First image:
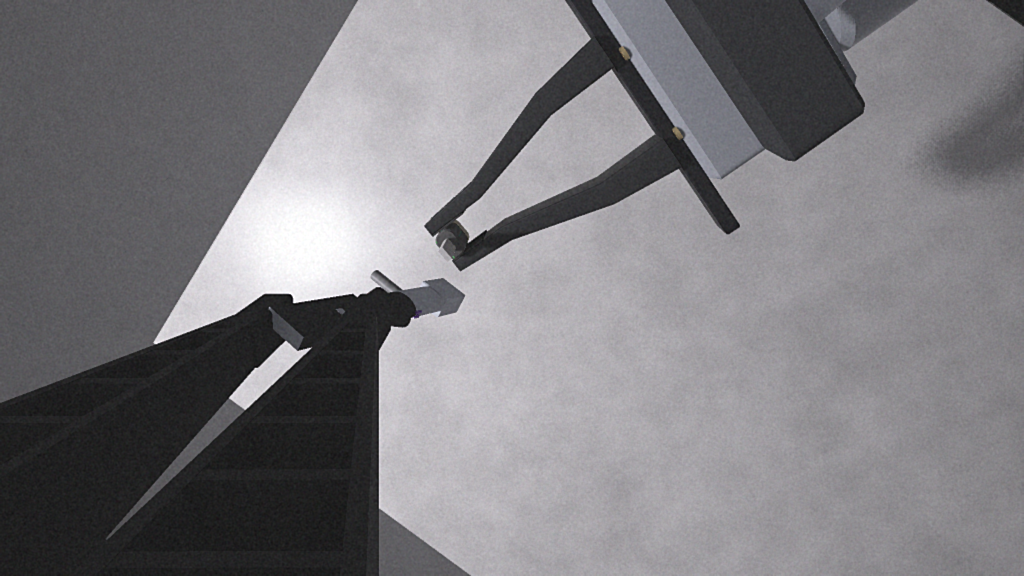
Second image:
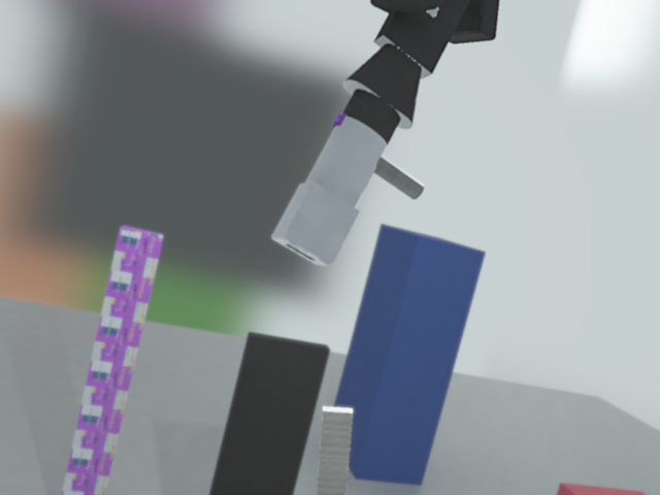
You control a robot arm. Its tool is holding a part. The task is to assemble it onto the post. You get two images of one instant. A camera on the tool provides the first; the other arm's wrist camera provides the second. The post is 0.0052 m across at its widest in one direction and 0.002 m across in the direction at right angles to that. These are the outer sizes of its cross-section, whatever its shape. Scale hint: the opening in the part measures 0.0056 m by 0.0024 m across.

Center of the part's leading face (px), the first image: x=449, y=295
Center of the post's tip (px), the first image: x=444, y=254
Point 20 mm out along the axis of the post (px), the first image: x=438, y=267
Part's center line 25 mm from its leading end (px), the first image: x=401, y=304
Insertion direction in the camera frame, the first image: [-0.01, -0.26, 0.97]
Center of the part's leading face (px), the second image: x=300, y=252
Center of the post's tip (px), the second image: x=337, y=409
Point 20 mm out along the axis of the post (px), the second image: x=346, y=296
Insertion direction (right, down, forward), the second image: [-0.07, 0.99, 0.11]
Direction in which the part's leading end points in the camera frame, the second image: [-0.45, 0.87, -0.18]
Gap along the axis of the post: 26.7 mm
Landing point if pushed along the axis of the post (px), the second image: x=290, y=402
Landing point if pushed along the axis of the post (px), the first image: x=456, y=275
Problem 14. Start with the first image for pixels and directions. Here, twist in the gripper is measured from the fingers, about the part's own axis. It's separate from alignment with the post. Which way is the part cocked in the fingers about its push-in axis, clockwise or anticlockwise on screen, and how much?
clockwise, 31°
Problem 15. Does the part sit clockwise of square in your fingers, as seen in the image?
Yes
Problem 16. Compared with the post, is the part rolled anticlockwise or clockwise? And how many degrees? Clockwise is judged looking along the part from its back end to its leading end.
21° anticlockwise
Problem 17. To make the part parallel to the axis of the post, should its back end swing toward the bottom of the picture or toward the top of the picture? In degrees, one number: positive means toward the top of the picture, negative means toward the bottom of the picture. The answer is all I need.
-7
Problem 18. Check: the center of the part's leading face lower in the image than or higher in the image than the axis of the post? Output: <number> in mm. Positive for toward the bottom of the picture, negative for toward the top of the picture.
+7.5
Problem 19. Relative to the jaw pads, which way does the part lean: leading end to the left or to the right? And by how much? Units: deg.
27° right
